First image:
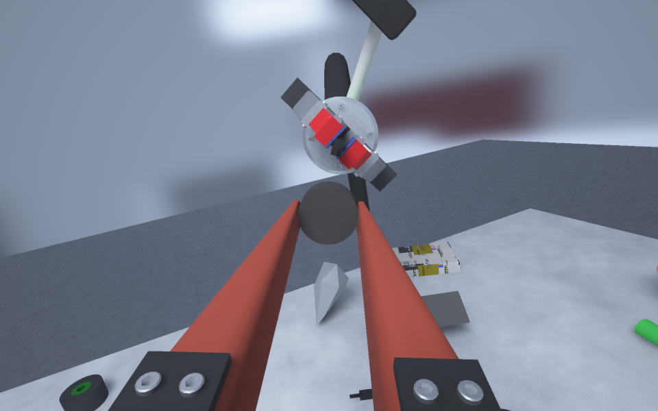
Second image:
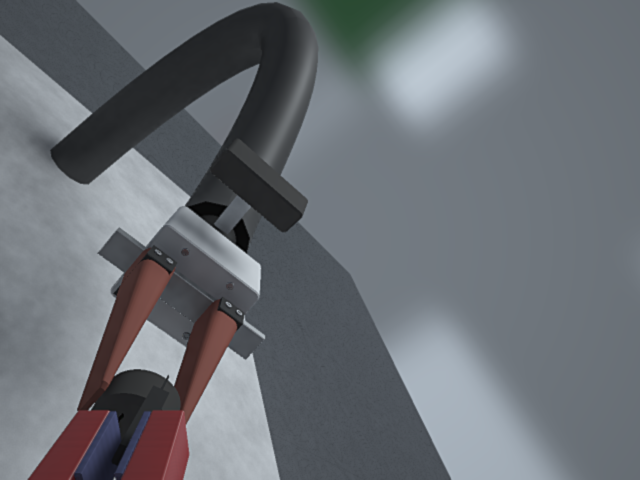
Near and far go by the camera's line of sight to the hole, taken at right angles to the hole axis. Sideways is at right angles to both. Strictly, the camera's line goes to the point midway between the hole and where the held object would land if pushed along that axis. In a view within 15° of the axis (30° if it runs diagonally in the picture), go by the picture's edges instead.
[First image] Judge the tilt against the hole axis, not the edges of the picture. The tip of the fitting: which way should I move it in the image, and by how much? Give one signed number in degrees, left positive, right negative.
-3°

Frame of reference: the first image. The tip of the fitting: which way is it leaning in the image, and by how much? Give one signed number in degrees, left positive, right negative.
3°

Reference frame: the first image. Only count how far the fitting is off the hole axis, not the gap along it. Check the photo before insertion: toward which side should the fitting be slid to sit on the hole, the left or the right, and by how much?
The right, 1.7 mm

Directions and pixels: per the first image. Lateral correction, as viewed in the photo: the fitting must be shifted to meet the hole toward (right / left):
Right

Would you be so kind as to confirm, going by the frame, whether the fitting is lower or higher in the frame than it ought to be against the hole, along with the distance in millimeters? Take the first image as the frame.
Higher, 26.0 mm

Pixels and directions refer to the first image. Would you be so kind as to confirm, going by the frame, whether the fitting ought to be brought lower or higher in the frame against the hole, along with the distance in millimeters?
Lower, 26.0 mm

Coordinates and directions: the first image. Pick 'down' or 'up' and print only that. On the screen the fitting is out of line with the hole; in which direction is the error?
up

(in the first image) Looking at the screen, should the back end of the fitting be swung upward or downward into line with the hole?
downward
